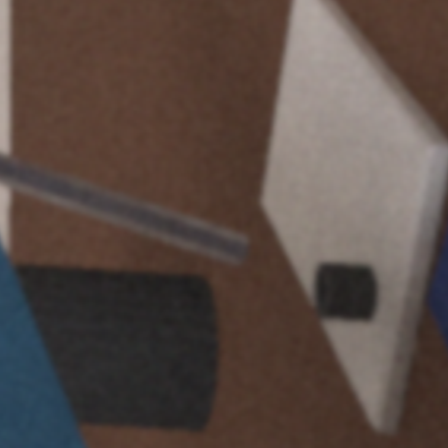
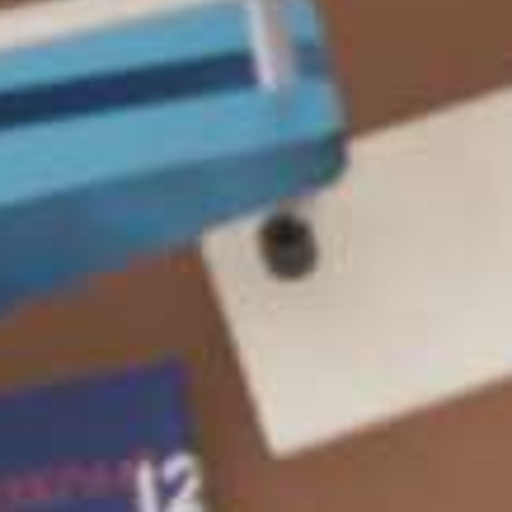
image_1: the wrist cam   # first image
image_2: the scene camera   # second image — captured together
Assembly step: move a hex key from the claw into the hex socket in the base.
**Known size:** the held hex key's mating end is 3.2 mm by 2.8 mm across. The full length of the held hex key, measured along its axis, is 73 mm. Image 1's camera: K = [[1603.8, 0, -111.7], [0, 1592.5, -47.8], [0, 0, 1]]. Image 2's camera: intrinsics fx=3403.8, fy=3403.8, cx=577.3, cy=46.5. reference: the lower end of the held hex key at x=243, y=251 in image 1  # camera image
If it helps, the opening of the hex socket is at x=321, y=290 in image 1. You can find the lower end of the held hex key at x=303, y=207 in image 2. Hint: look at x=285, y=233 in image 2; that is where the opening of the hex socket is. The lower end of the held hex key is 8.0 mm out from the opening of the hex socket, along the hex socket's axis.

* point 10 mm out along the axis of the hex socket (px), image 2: x=271, y=183
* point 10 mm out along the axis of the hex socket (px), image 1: x=225, y=283
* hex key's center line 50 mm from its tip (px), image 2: x=276, y=55
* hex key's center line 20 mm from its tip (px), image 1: x=65, y=190
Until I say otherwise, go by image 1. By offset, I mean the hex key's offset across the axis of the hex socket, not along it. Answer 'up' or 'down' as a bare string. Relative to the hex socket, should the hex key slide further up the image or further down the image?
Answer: down
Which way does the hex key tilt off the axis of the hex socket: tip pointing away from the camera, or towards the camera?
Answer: away
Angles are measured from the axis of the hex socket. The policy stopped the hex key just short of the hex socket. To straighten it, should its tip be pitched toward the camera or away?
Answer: Its tip should be pitched toward the camera.
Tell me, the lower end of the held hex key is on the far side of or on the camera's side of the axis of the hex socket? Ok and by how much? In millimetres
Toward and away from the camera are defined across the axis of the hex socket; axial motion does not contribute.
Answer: far side, 1 mm
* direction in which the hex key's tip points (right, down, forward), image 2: [-0.03, 0.31, 0.95]
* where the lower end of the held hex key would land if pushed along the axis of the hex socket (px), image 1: x=320, y=256
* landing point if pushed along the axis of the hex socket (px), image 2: x=313, y=247
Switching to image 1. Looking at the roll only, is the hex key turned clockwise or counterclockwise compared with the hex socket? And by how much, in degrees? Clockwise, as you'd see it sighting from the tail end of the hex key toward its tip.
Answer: Hard to tell from this view: probably between 13° clockwise and 24° counterclockwise. A closer look or another angle would help.
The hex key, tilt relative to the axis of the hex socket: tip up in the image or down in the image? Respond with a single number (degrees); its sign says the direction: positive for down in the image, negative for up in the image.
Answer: 14
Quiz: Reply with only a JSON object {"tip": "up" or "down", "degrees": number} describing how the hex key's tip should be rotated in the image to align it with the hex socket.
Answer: {"tip": "up", "degrees": 14}
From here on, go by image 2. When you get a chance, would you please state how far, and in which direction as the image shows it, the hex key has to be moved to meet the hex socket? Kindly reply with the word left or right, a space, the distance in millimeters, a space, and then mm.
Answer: left 2 mm
